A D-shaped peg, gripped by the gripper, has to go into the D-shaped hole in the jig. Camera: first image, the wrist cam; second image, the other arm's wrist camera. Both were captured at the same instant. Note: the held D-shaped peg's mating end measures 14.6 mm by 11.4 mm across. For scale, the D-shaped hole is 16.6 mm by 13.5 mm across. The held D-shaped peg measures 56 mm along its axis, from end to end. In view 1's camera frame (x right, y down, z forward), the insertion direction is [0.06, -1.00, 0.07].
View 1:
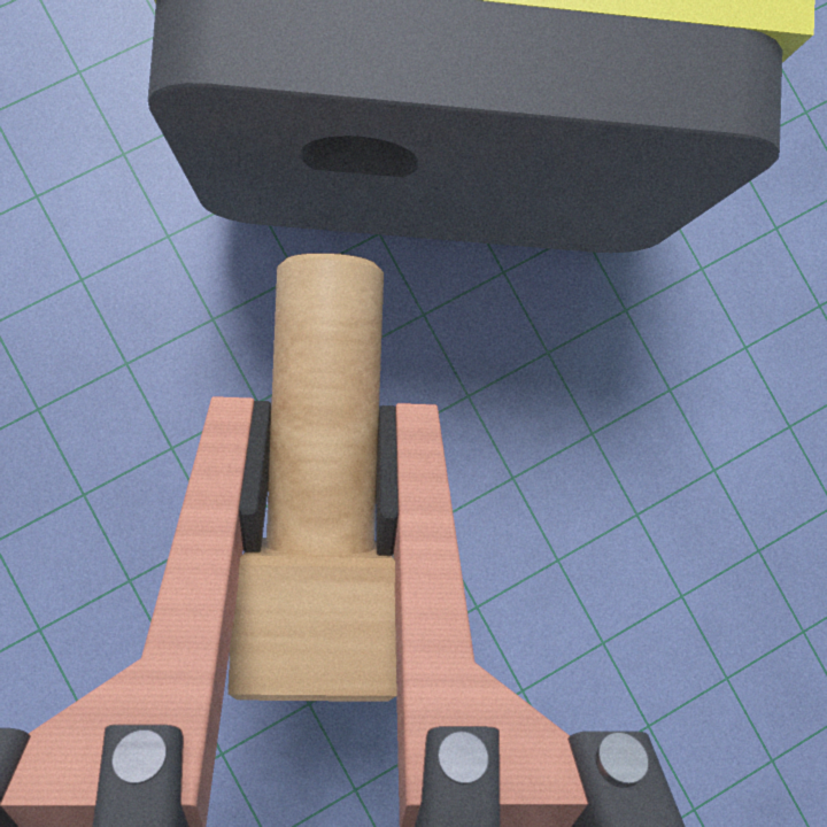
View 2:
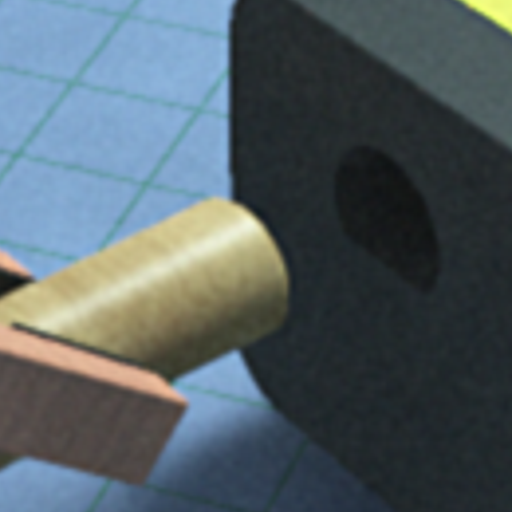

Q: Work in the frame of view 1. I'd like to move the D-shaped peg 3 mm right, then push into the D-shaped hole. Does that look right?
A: Yes. It's already straight, so go ahead.
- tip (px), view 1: (331, 264)
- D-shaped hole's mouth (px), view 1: (359, 160)
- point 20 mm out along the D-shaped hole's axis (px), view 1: (350, 302)
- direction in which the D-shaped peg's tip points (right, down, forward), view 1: [0.03, -1.00, 0.05]
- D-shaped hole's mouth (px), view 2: (385, 223)
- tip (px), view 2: (247, 261)
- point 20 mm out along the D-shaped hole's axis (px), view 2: (224, 296)
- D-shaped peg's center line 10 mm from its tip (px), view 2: (167, 302)
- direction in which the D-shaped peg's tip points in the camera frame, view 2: [0.82, -0.35, 0.45]
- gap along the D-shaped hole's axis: 15 mm
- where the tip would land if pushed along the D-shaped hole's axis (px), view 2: (367, 208)
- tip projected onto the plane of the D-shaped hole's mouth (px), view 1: (338, 158)
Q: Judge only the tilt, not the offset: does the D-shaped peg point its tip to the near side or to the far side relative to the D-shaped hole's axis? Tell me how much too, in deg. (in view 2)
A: 0 deg
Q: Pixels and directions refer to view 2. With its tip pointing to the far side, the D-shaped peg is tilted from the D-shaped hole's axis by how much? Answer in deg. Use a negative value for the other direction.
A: 0
